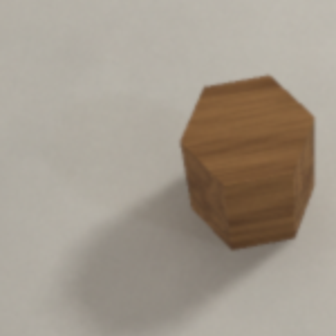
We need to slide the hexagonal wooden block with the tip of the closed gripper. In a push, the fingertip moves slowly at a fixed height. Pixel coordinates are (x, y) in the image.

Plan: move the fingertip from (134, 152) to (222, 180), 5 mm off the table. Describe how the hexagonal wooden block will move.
It slides along with almost no turn.

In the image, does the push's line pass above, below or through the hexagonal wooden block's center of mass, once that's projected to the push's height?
Through it

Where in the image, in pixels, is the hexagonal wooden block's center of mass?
(250, 164)

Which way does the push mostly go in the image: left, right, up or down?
right
